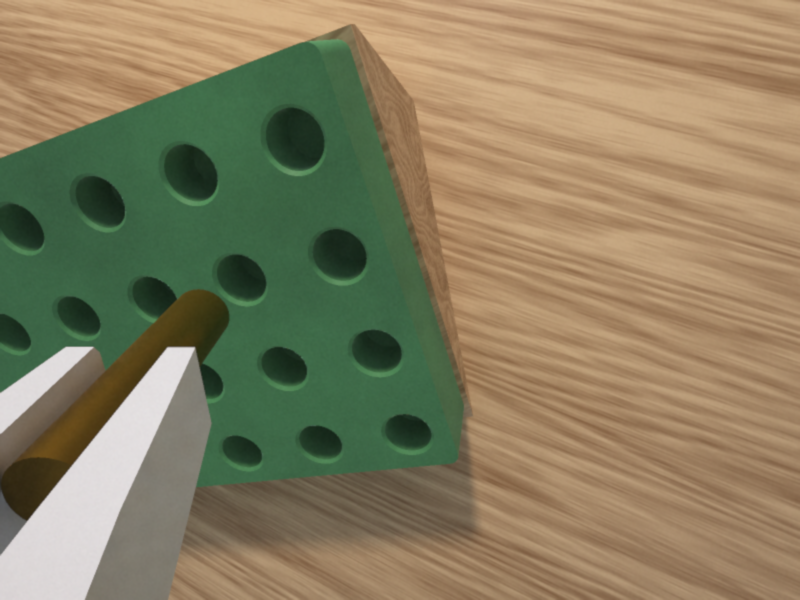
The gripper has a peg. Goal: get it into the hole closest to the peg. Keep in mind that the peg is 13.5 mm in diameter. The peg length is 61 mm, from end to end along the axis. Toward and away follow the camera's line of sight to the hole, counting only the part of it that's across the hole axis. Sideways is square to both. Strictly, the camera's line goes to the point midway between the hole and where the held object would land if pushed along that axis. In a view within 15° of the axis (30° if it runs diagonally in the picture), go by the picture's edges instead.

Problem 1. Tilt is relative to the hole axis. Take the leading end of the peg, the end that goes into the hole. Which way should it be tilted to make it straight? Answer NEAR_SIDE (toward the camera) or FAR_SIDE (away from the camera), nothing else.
NEAR_SIDE
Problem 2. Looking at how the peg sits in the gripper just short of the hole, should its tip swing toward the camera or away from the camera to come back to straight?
Its tip should swing 12° toward the camera.
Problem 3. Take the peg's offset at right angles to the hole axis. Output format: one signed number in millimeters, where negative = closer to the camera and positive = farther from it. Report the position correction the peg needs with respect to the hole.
2.8
